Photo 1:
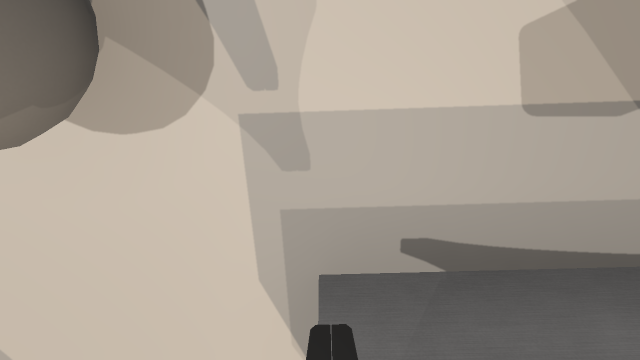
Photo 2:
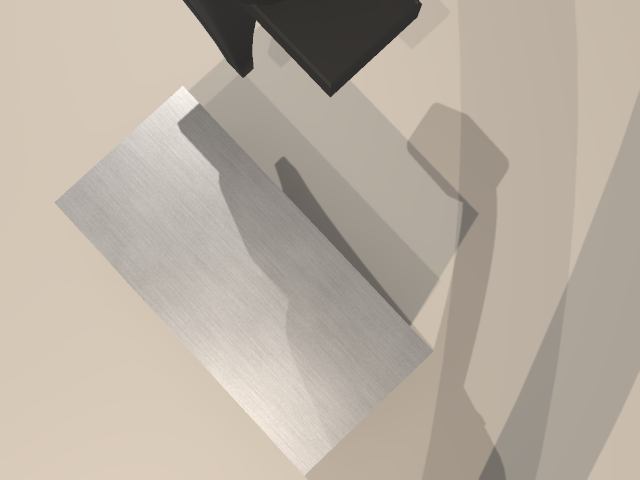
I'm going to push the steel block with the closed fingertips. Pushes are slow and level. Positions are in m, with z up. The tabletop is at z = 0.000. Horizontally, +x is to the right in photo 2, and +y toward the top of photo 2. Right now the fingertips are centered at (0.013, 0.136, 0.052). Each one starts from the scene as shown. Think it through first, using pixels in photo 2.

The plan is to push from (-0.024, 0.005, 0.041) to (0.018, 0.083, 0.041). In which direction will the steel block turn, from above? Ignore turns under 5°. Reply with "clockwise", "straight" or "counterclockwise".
Center of mass: (253, 276)
Path: (151, 388) to (256, 199)
Looking along the push, its line passes 0.013 m left of the center of mass.
Pushing on the left turns it clockwise.
Answer: clockwise

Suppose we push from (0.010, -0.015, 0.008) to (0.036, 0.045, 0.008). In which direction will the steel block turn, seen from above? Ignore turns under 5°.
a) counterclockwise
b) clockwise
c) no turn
Center of mass: (253, 276)
Path: (246, 417) to (301, 289)
Looking along the push, its line passes 0.021 m right of the center of mass.
Pushing on the right turns it counterclockwise.
Answer: a

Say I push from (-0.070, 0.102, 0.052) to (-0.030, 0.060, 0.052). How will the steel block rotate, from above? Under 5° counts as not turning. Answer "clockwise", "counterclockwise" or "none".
Center of mass: (253, 276)
Path: (34, 147) to (132, 254)
Looking along the push, its line passes 0.027 m right of the center of mass.
Pushing on the right turns it counterclockwise.
Answer: counterclockwise
